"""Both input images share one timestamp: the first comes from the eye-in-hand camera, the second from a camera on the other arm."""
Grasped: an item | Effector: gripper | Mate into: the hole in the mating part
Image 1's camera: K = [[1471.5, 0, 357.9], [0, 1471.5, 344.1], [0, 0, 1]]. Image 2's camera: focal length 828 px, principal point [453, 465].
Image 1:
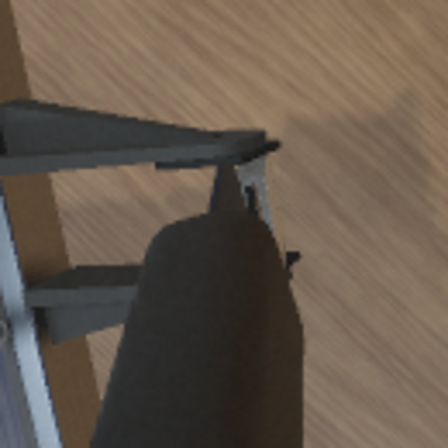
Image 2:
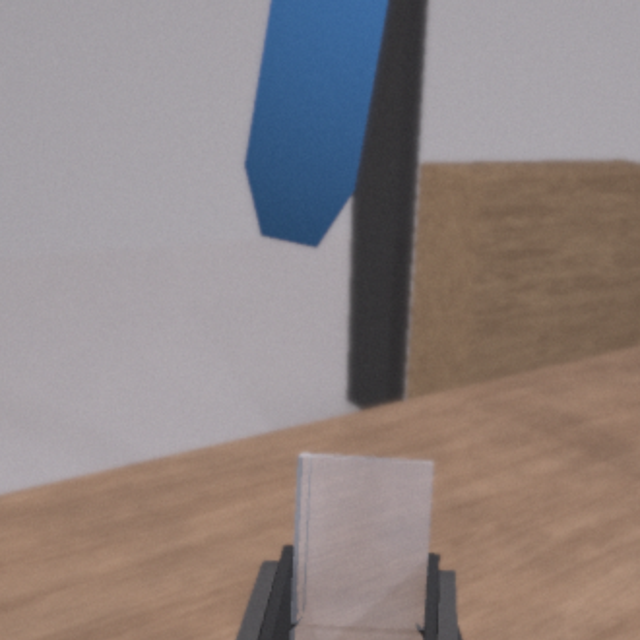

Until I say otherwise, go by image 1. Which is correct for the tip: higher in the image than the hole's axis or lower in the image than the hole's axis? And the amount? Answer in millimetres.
Higher, 11.4 mm

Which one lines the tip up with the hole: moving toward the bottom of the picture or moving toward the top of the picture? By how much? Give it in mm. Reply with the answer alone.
Down, 11.4 mm

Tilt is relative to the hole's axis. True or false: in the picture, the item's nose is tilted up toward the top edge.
True

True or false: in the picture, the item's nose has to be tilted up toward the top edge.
False

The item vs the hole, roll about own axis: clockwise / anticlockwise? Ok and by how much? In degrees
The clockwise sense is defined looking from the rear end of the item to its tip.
Anticlockwise, 6°
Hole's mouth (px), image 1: [259, 233]
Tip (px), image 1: [240, 192]
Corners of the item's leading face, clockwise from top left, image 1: [230, 167], [234, 166], [250, 216], [246, 217]
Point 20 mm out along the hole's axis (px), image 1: [255, 263]
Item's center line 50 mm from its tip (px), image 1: [218, 348]
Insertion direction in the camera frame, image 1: [-0.03, -0.28, 0.96]
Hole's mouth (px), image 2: [367, 458]
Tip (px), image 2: [289, 242]
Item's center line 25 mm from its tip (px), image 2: [323, 40]
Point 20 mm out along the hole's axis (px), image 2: [375, 304]
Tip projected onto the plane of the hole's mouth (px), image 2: [280, 453]
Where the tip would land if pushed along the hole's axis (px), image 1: [248, 158]

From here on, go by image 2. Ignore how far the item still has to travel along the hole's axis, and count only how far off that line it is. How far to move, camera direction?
1.8 mm toward the camera.

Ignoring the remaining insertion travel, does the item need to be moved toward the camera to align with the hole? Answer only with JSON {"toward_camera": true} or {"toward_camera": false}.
{"toward_camera": true}
